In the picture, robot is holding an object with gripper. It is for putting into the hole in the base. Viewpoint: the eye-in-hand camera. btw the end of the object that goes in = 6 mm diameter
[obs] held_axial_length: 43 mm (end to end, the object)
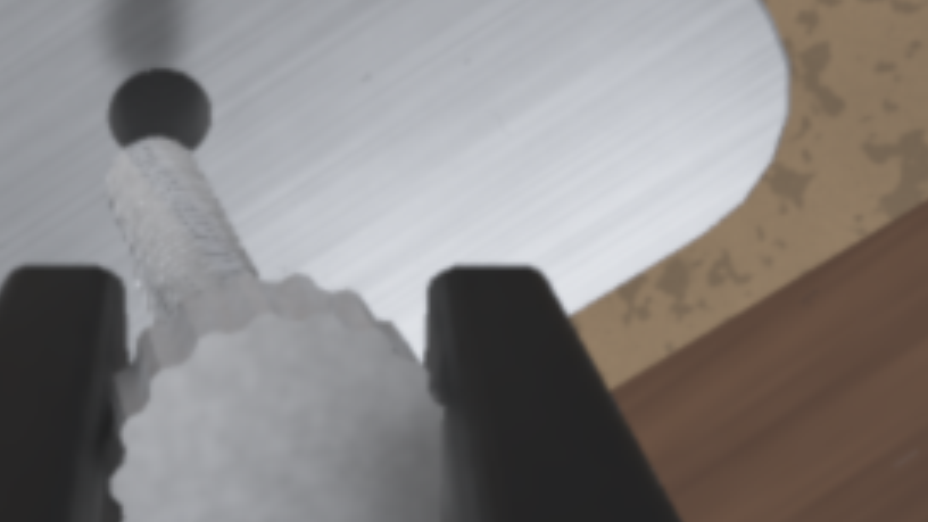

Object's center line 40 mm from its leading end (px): (274, 452)
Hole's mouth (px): (160, 115)
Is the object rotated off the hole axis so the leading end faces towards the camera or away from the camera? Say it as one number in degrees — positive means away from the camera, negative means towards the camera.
10
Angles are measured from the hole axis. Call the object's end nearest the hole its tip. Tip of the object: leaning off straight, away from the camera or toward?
Away
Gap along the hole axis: 0.0108 m
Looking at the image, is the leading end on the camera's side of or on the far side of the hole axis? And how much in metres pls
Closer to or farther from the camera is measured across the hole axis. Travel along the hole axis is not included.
Camera's side, 0.0006 m
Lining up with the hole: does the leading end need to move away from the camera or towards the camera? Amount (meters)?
Away, 0.0006 m
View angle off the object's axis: 18°
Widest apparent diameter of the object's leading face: 95 px
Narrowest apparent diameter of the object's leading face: 90 px
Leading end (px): (153, 183)
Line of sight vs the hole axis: 25°
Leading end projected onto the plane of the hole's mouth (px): (148, 108)
